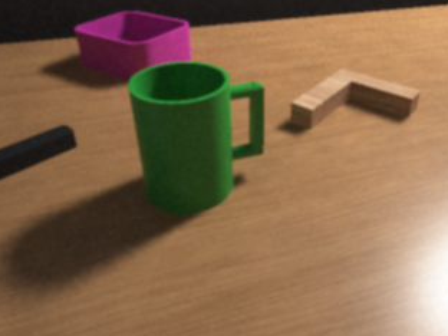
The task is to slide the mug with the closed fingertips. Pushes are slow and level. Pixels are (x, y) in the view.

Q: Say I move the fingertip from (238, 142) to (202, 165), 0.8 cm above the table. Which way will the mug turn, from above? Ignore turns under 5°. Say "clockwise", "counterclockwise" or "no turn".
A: counterclockwise
